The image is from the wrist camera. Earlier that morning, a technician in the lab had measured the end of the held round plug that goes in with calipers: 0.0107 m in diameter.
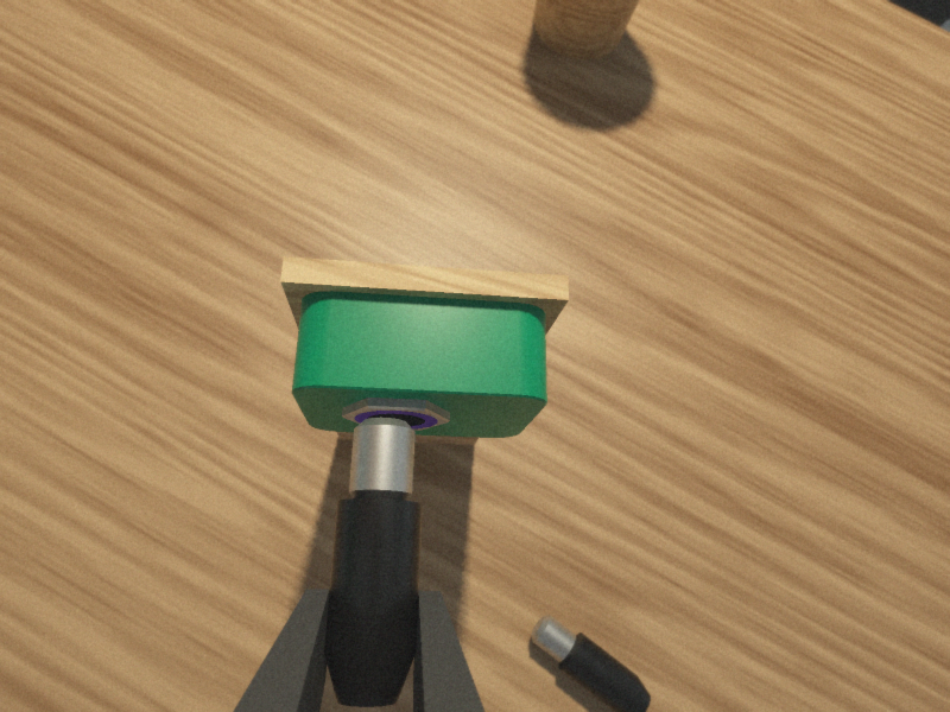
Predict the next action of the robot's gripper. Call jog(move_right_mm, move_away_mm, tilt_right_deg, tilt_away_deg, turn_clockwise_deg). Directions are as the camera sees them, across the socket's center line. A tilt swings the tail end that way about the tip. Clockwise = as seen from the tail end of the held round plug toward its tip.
jog(2.0, 9.8, 0, 0, 0)
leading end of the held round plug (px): (385, 422)
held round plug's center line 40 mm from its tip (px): (369, 672)
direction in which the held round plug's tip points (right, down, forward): [0.02, -0.95, 0.33]
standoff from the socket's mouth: 2.7 mm
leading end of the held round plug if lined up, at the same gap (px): (395, 433)
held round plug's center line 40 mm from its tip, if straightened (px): (370, 672)
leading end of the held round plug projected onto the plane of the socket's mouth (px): (386, 407)
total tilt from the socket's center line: 0°
